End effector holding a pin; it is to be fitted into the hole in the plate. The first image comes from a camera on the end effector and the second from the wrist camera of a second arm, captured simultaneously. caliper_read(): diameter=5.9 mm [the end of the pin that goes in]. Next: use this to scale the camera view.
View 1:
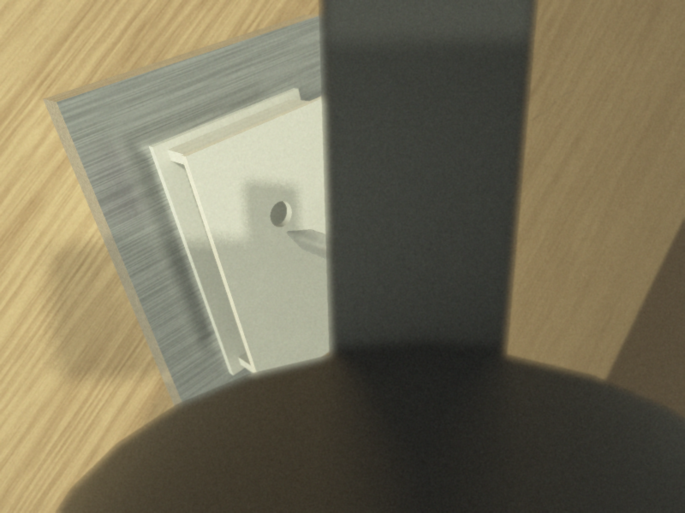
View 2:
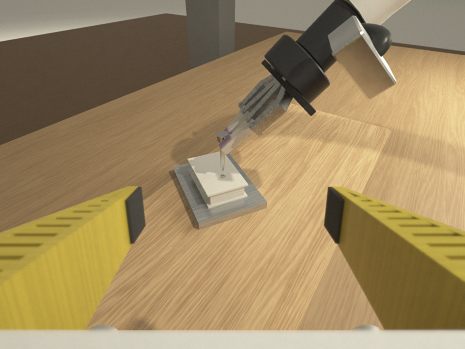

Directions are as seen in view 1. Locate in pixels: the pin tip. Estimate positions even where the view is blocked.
[287, 232]

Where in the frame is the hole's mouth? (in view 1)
[281, 214]

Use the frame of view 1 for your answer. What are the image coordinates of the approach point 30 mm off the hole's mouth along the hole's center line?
[356, 240]

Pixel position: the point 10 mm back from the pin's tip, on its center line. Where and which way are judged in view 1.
[311, 241]

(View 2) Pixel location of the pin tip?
[222, 171]

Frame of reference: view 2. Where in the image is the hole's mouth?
[222, 176]

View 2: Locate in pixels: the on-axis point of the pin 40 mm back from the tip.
[222, 141]

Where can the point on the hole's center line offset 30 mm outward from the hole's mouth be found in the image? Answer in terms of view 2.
[221, 154]

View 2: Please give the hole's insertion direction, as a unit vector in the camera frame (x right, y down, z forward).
[-0.01, 0.79, 0.61]

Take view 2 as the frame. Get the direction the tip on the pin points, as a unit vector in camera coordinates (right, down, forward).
[-0.01, 0.79, 0.61]

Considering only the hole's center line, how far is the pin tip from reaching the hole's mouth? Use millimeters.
5 mm

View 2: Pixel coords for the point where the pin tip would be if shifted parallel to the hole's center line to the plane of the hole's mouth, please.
[223, 174]

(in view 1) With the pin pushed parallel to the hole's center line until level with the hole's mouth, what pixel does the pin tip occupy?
[277, 228]

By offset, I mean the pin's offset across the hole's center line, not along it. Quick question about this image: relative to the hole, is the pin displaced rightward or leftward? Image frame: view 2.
It's displaced rightward.

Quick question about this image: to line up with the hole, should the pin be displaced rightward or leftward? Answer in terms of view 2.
It should be displaced leftward.

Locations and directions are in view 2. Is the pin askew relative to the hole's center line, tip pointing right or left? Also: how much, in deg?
0.0°

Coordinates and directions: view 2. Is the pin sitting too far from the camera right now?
Yes

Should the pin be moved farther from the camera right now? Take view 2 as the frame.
No
